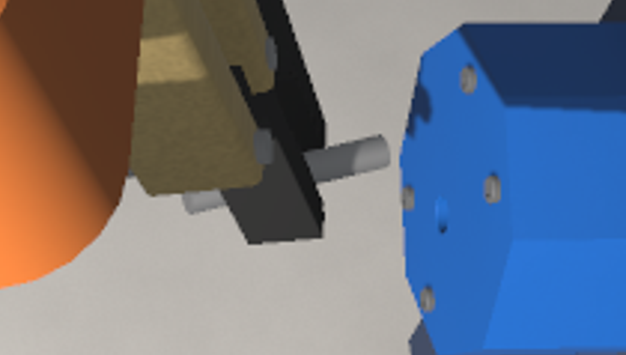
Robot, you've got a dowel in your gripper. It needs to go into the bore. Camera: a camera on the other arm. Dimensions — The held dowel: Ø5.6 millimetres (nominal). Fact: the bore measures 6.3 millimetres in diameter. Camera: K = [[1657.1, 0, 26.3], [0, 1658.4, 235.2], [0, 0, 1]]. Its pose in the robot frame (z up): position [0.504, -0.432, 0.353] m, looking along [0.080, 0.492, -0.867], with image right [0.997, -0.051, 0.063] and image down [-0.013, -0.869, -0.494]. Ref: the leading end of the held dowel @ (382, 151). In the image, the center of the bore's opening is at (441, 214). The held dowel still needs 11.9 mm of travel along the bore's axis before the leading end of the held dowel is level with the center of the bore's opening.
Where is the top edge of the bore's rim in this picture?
(441, 195)
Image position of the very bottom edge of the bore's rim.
(441, 233)
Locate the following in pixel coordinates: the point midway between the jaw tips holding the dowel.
(287, 182)
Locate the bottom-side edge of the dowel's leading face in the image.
(386, 167)
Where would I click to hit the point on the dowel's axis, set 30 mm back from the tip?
(213, 191)
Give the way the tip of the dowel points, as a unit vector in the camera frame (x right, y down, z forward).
[0.96, -0.23, 0.19]
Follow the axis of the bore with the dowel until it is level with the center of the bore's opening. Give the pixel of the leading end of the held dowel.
(453, 150)
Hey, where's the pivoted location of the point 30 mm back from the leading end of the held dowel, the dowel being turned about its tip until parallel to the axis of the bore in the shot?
(203, 152)
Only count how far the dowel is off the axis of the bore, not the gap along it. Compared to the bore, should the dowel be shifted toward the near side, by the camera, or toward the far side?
Toward the far side, 6 mm.
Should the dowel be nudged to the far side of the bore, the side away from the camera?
Yes
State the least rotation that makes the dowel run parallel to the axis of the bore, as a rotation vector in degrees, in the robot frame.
[0, 0, -14]
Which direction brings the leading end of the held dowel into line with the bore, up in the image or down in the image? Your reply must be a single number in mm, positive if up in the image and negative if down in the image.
-11
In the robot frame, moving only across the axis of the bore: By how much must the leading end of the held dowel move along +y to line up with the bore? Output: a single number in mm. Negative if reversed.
-6
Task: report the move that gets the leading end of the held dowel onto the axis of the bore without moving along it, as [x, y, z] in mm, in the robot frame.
[0.0, -6.1, -10.6]
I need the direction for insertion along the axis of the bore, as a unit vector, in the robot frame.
[1.00, 0.00, 0.00]
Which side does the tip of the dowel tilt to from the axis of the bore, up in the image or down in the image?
Up
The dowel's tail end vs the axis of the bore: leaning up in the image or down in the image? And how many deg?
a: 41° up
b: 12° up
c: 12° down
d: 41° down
c
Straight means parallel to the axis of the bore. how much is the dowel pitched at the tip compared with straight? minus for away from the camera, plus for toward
-7°
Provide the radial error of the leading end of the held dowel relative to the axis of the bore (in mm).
12 mm
